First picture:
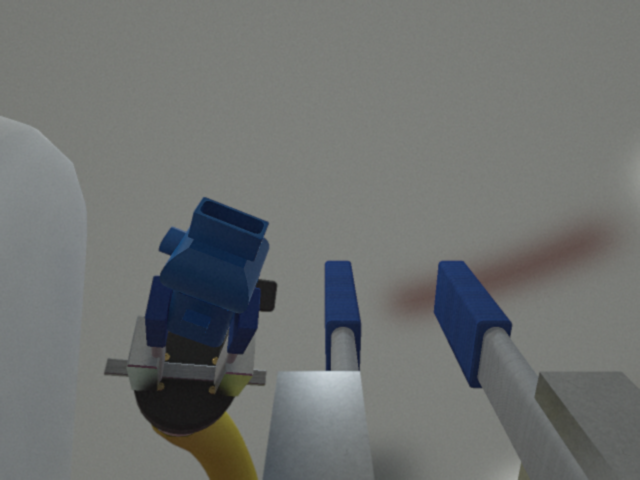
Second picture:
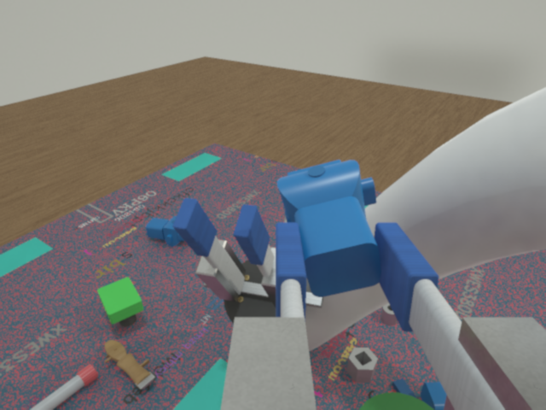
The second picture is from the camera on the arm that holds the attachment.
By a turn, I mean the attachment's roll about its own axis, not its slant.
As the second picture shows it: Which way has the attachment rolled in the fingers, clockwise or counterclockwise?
Counterclockwise

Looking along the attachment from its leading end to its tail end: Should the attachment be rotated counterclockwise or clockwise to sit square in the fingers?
Counterclockwise
